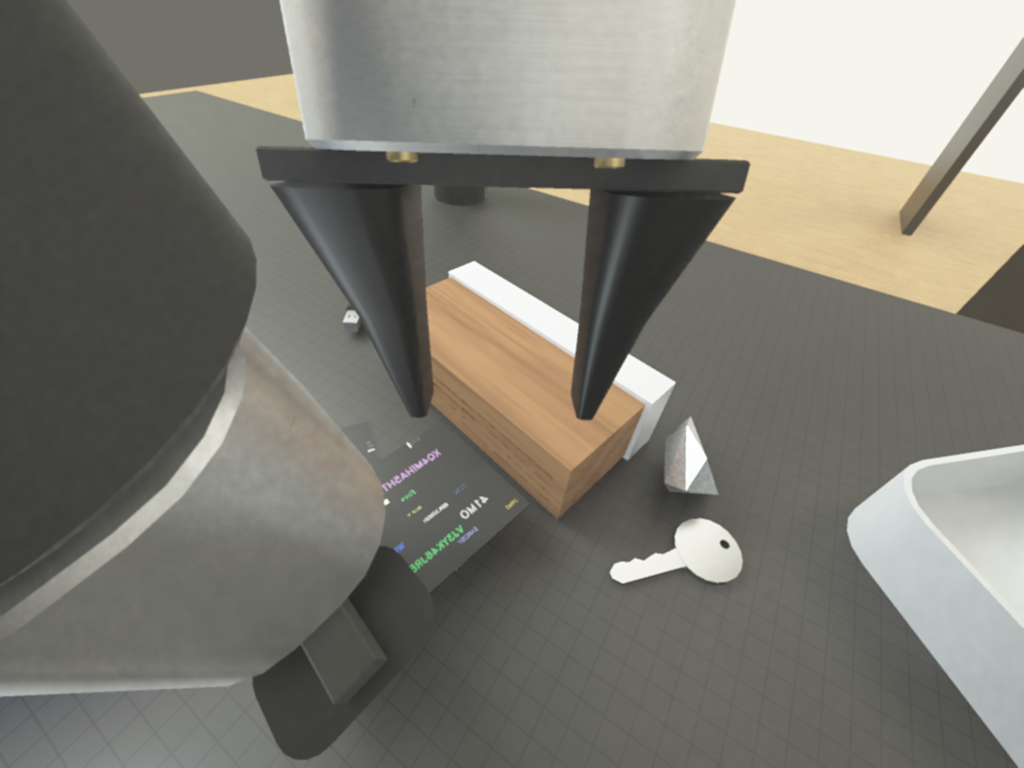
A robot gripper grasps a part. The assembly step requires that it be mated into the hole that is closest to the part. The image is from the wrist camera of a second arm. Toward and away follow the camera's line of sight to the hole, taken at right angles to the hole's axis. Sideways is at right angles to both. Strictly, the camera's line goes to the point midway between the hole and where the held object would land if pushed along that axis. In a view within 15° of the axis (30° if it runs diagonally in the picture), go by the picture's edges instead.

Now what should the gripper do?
It's lined up and straight, so guide it straight in.
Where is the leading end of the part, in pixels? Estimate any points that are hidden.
(483, 459)
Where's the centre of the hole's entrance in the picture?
(503, 444)
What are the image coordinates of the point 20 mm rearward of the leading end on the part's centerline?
(444, 488)
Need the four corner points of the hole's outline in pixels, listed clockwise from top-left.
(463, 408), (550, 484), (549, 486), (463, 410)
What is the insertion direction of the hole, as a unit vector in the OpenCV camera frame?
[0.72, -0.46, 0.52]
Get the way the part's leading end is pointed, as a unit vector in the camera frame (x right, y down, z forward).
[0.72, -0.46, 0.52]
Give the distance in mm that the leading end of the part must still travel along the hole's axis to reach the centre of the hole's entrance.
11.3 mm
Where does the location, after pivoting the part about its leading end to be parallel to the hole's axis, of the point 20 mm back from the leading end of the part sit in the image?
(444, 488)
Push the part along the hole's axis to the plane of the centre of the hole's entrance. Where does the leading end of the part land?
(503, 444)
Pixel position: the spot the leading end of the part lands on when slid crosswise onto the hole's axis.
(483, 459)
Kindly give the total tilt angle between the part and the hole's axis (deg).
0
